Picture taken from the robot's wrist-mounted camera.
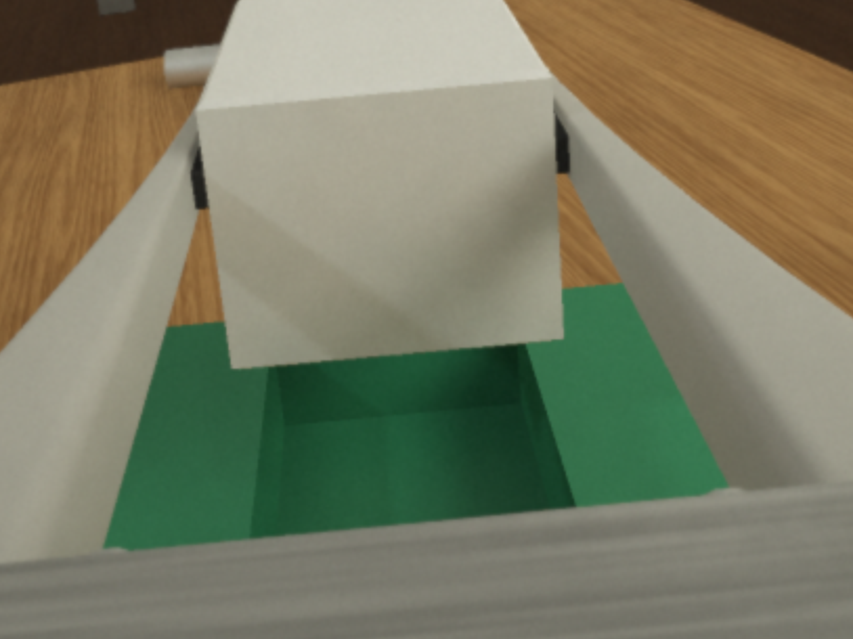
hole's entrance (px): [402, 416]
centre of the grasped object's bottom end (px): [388, 260]
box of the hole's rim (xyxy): [246, 310, 583, 563]
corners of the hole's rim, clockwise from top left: [272, 333], [515, 310], [583, 531], [246, 563]
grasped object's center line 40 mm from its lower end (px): [367, 30]
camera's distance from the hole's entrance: 17.1 cm
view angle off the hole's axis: 48°
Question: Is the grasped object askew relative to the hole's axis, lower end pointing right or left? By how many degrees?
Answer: 0°
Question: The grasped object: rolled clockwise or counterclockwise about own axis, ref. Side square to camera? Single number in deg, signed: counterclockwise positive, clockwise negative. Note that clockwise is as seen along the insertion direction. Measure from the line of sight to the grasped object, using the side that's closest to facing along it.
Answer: 0
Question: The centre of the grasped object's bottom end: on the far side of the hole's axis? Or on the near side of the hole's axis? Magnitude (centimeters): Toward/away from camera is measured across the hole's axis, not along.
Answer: near side, 0.1 cm
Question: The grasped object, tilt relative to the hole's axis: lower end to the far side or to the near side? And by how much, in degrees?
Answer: 0°
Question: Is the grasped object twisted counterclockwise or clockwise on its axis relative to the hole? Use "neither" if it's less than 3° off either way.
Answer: neither
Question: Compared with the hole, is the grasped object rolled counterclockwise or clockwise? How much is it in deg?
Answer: 0°
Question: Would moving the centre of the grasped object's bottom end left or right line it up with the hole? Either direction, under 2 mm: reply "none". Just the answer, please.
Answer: none
